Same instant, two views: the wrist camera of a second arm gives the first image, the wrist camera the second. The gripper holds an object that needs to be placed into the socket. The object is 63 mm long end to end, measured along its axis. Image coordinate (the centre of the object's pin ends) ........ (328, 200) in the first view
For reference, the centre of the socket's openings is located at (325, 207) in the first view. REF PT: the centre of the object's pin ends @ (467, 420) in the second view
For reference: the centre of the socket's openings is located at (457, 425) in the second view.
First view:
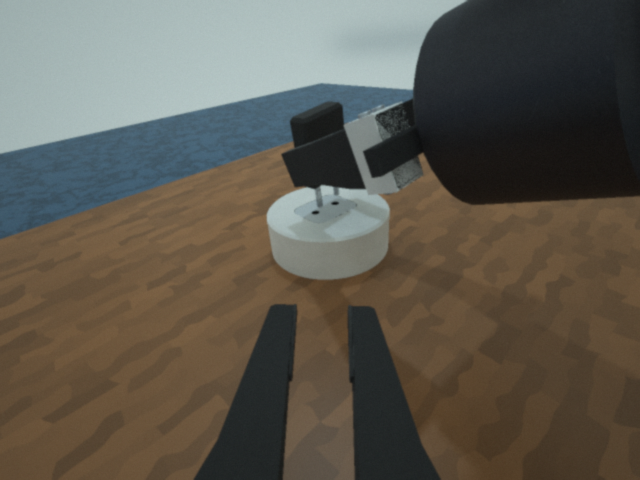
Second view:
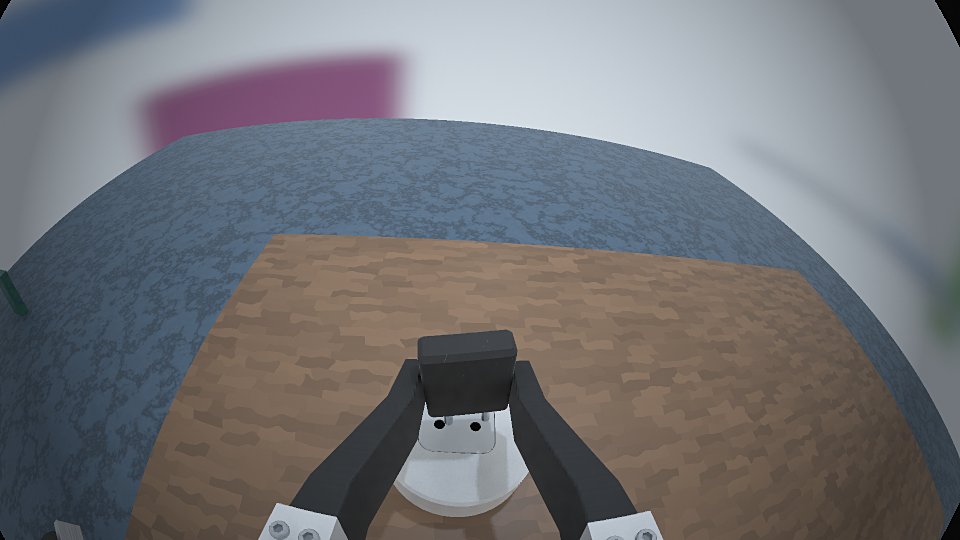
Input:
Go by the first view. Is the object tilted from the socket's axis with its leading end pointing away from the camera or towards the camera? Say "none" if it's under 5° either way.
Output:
none
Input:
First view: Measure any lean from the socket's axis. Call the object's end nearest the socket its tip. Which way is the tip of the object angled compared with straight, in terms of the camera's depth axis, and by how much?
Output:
Away from the camera, 3°
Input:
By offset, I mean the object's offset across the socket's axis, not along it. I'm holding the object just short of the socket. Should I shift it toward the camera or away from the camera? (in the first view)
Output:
I should shift it toward the camera.
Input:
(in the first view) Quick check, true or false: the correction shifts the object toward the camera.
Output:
True
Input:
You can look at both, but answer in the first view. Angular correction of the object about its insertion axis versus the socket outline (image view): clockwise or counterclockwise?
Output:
clockwise
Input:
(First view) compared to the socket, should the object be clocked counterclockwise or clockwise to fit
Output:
clockwise
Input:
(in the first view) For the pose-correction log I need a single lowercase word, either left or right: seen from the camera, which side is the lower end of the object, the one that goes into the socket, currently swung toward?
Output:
right
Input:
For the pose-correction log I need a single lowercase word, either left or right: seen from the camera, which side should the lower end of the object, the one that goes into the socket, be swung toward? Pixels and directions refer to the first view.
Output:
left
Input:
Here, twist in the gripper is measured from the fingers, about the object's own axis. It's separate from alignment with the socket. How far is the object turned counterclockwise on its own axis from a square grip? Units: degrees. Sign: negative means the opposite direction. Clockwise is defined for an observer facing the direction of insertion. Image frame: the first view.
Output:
8
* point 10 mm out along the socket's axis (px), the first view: (324, 194)
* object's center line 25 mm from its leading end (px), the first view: (324, 167)
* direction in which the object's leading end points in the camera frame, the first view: [0.13, 0.81, 0.57]
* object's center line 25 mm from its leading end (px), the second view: (467, 396)
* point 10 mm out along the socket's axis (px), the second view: (458, 416)
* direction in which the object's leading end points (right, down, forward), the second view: [-0.01, 0.79, 0.61]
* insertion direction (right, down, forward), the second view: [-0.10, 0.79, 0.61]
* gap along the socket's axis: 3.6 mm
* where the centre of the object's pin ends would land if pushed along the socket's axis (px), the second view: (466, 423)
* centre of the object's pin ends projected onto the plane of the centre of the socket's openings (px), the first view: (328, 204)
